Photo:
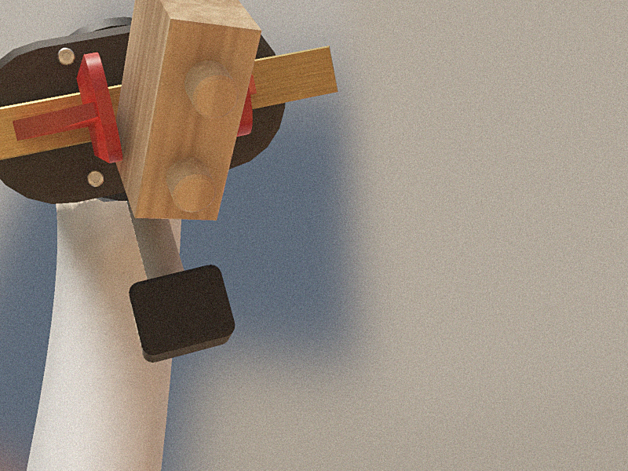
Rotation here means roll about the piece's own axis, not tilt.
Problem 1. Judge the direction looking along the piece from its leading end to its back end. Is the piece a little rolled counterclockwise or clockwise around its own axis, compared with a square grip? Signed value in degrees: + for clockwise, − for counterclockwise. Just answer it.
18
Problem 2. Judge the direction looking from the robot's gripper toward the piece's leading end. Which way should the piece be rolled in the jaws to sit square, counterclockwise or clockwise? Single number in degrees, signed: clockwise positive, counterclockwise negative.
18
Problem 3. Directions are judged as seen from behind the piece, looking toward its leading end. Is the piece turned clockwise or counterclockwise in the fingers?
counterclockwise
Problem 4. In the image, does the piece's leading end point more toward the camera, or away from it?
toward
